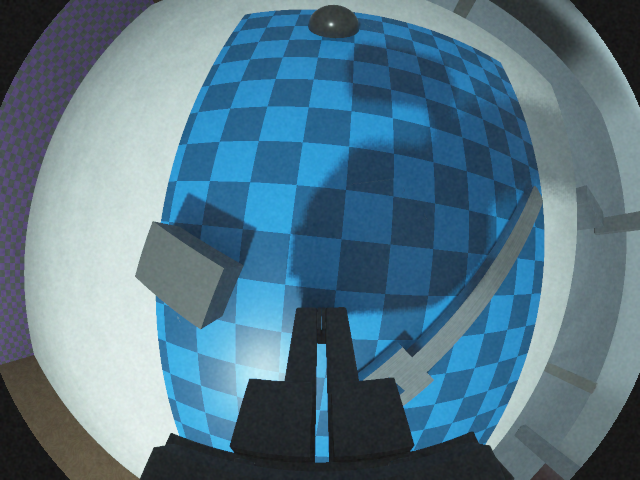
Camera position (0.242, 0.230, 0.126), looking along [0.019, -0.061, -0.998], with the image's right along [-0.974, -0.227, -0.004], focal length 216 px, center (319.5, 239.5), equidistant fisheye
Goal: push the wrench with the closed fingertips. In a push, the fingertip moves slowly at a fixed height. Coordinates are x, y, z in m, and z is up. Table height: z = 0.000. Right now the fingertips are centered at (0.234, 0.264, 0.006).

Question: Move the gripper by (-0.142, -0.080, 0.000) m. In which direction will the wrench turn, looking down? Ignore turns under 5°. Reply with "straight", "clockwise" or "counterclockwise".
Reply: clockwise
